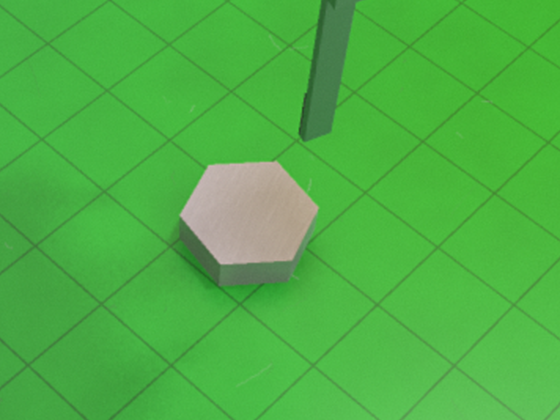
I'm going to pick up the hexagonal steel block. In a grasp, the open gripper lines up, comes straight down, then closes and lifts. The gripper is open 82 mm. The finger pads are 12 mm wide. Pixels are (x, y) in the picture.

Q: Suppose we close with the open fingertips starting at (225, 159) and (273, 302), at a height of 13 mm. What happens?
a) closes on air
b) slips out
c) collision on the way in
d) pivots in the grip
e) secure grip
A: e
